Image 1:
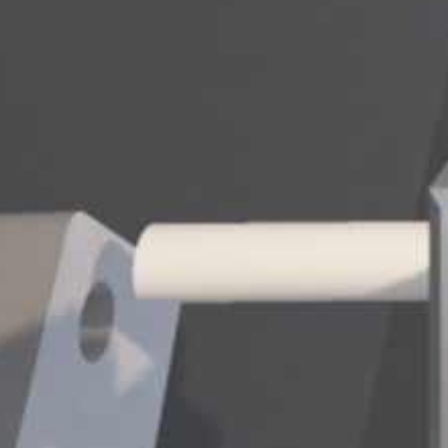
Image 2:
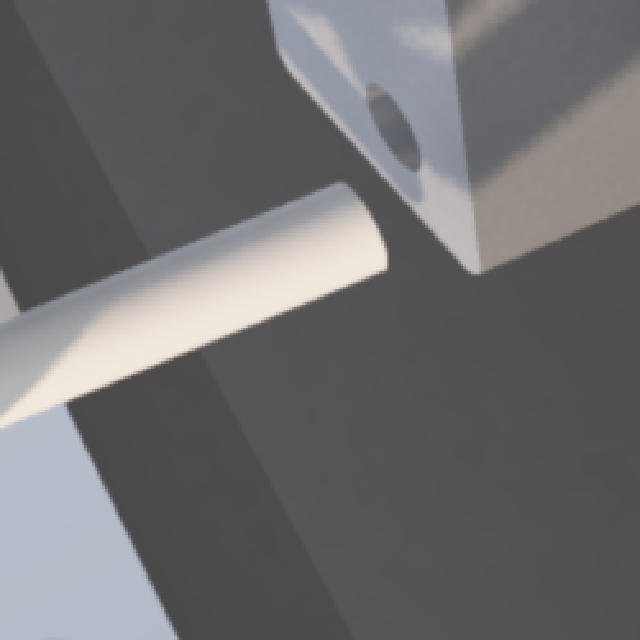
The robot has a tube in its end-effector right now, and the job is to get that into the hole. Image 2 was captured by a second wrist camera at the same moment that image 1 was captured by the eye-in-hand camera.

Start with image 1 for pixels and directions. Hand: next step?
Shift the tube 6.6 mm toward the bottom of the picture and 3.3 mm away from the viewer. Then guide it straight in.
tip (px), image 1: (149, 263)
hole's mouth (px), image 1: (97, 321)
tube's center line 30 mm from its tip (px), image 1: (392, 260)
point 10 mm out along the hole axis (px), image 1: (177, 318)
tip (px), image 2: (360, 226)
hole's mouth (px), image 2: (393, 127)
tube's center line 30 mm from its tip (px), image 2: (78, 342)
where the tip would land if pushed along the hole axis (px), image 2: (427, 197)
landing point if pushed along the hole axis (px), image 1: (91, 265)
